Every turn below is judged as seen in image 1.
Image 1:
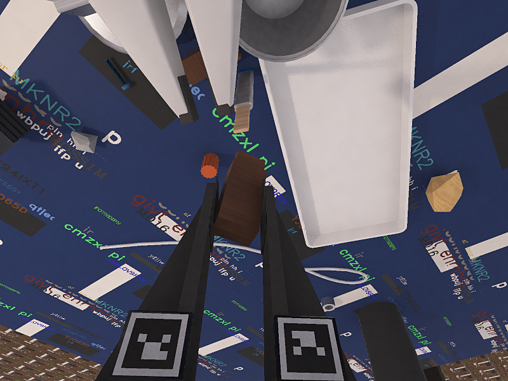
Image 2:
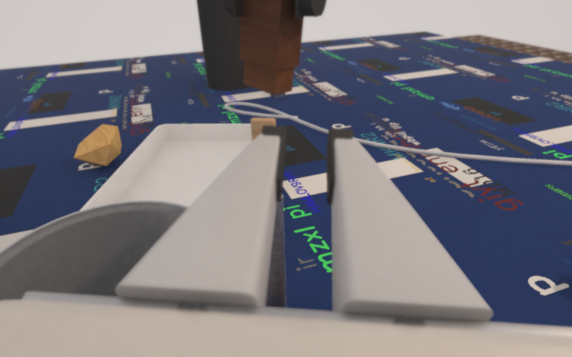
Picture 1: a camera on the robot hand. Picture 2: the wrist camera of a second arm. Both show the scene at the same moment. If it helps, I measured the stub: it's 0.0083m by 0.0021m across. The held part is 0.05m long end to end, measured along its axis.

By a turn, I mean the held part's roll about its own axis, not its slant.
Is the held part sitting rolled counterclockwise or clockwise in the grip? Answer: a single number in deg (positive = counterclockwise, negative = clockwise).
-20
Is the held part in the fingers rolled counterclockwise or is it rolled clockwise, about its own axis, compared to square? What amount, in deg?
20 degrees clockwise
